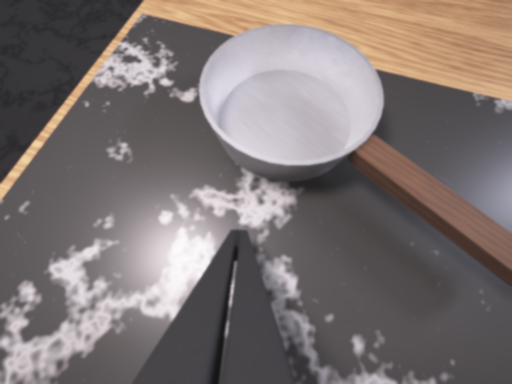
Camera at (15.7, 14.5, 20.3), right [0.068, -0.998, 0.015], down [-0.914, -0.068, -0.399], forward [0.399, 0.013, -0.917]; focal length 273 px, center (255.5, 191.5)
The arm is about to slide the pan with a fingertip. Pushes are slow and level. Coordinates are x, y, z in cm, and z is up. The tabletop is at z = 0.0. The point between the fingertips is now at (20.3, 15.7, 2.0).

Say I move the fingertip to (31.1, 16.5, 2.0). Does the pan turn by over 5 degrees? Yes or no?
Yes
